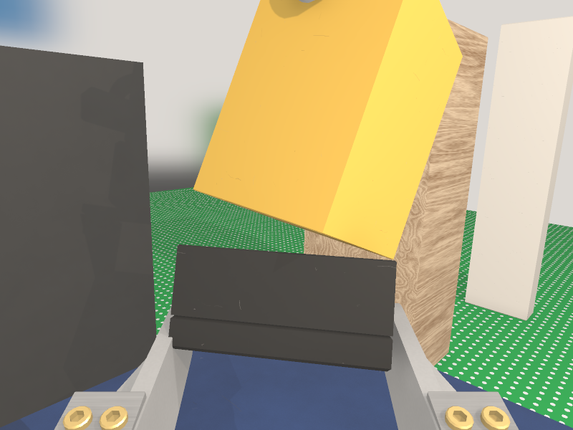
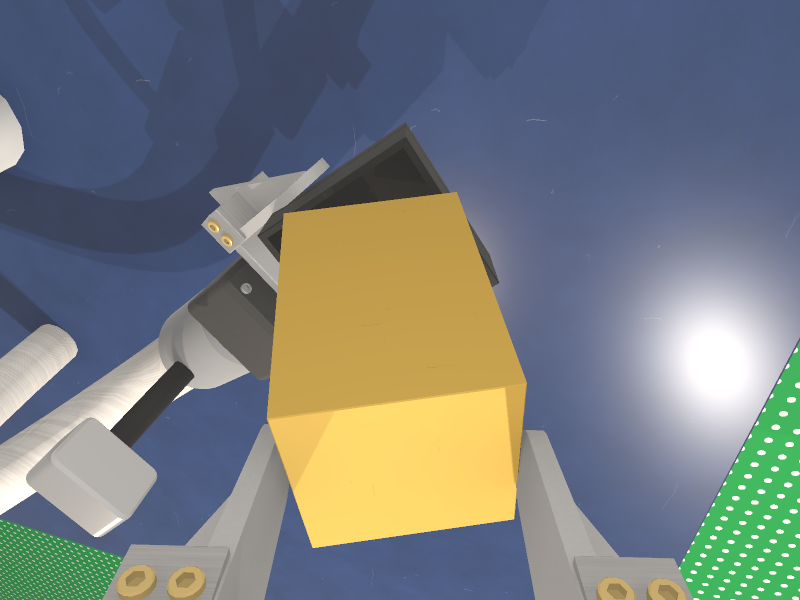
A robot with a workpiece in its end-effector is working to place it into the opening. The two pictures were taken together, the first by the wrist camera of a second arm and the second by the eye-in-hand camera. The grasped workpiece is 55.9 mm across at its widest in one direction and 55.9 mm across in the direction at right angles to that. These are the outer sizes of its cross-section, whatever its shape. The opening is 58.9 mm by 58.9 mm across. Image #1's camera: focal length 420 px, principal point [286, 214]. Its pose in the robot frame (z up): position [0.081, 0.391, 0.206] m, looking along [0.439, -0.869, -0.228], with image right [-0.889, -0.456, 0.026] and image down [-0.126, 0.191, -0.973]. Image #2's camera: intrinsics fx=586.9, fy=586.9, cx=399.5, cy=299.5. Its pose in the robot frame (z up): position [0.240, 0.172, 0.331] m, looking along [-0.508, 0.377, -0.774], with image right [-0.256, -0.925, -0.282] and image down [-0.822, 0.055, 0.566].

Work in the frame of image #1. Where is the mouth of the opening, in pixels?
[294, 253]
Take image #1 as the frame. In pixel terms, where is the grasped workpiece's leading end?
[296, 226]
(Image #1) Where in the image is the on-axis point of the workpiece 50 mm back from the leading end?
[341, 98]
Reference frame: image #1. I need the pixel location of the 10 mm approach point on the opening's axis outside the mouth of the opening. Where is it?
[296, 226]
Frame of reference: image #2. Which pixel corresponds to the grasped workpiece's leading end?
[379, 271]
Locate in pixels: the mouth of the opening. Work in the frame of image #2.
[380, 260]
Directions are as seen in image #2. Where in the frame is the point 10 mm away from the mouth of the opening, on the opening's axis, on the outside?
[379, 270]
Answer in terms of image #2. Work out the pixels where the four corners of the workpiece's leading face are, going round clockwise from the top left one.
[283, 212], [456, 191], [458, 319], [313, 338]
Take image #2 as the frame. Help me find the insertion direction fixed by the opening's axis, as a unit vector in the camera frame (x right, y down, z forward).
[0.01, -0.44, 0.90]
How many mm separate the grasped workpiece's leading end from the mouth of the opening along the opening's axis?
10 mm
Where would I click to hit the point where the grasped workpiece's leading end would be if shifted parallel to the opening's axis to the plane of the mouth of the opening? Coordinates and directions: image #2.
[380, 260]
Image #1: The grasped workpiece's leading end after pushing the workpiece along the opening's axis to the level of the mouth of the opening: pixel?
[294, 253]
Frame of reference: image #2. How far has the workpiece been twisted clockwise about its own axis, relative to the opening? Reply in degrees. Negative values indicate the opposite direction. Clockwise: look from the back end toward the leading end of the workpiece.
28
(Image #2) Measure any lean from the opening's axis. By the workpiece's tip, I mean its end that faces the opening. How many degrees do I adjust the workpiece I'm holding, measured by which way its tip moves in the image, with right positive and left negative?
8°
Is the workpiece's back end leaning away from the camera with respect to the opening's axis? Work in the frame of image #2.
Yes
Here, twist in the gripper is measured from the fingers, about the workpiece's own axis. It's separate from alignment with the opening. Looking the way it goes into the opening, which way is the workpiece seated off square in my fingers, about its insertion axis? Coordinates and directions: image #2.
Counterclockwise
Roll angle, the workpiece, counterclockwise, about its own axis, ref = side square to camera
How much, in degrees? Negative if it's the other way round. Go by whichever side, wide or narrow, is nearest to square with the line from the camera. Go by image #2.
0
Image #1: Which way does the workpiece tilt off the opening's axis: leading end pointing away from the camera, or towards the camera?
Away
